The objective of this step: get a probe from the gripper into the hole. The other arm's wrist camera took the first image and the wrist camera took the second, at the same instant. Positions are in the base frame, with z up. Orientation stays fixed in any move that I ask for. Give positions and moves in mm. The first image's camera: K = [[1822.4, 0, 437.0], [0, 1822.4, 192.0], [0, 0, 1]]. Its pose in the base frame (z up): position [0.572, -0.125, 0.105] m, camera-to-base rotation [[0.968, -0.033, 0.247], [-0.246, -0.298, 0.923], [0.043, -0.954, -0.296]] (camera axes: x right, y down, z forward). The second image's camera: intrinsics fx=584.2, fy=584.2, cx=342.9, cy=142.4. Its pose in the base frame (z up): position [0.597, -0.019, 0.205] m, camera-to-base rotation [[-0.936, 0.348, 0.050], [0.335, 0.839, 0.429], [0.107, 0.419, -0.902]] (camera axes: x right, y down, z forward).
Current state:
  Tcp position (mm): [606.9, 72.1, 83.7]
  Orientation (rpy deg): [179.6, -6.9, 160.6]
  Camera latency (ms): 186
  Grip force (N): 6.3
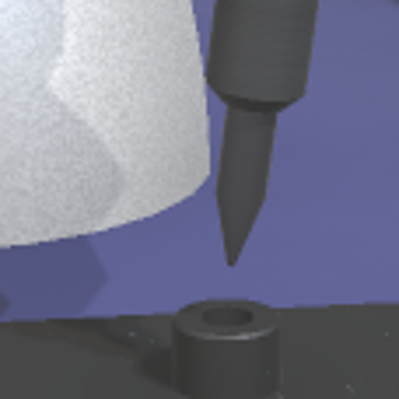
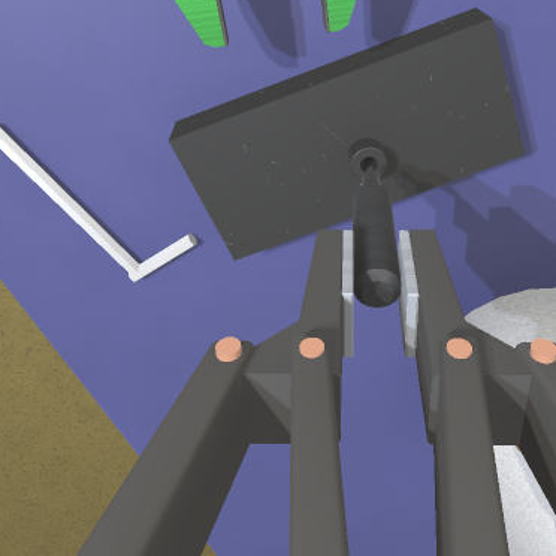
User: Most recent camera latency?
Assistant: 186 ms

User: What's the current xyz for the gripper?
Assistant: [606.9, 72.1, 83.7]
